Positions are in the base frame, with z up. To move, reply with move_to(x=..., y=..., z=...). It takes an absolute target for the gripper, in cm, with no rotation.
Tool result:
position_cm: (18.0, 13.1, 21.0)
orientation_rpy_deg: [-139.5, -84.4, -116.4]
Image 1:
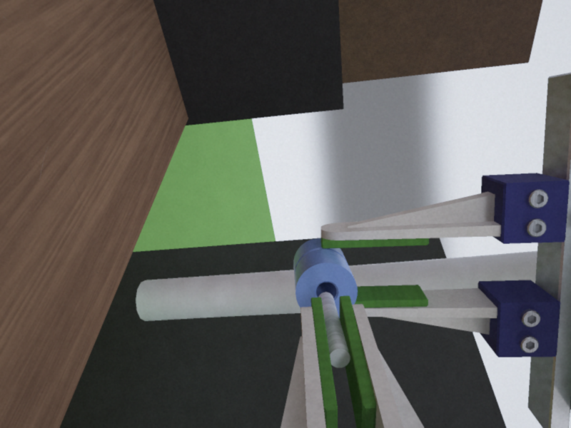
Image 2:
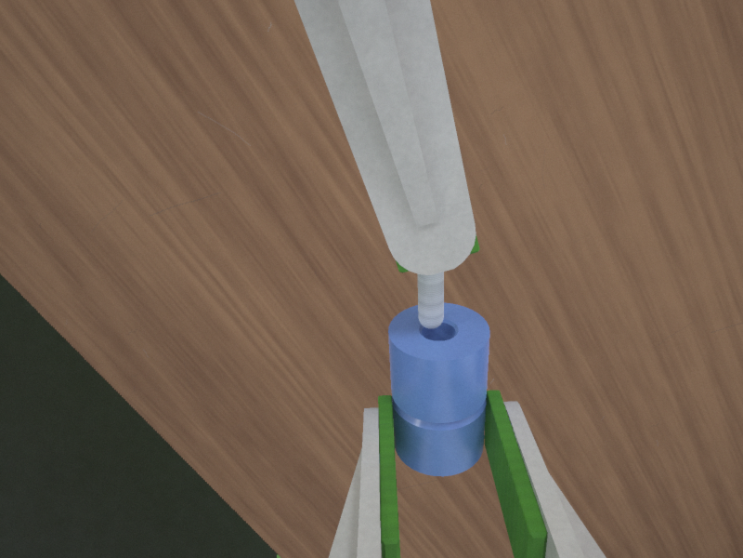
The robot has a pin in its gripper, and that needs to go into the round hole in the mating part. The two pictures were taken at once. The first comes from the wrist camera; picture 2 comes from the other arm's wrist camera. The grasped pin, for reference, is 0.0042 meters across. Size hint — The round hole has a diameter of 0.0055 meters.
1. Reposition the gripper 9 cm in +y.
move_to(x=18.0, y=22.1, z=21.0)
